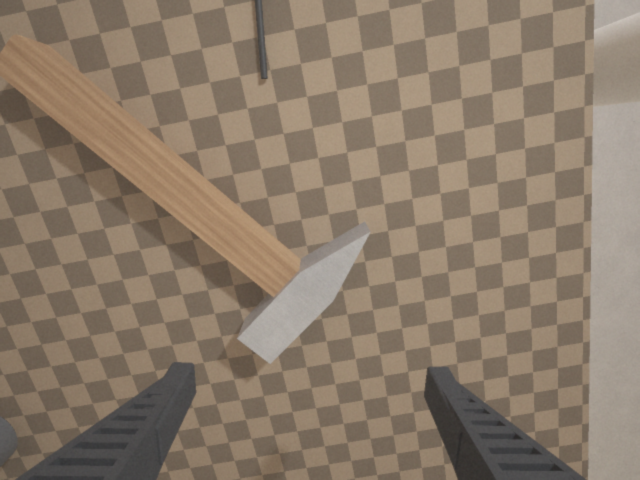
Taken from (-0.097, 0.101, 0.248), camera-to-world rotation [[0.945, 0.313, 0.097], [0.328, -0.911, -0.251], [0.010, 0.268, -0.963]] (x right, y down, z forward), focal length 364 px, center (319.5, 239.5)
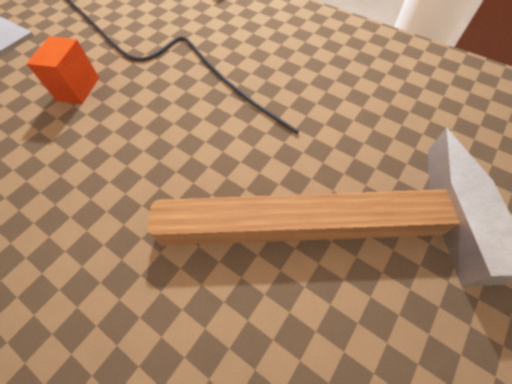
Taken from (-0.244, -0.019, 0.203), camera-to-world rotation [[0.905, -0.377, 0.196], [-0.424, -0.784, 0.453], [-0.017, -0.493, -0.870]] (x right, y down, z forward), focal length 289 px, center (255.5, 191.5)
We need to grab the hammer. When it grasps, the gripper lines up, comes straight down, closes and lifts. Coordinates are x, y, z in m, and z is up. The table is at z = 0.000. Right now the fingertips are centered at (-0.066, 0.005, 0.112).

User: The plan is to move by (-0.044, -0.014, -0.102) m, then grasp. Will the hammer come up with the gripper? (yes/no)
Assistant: no

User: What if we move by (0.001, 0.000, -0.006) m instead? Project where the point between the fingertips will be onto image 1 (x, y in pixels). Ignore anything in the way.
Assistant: (313, 371)

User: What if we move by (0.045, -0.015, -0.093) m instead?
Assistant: (365, 330)

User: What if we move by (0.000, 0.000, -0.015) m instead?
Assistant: (311, 360)

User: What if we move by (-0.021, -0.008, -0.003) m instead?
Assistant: (260, 378)
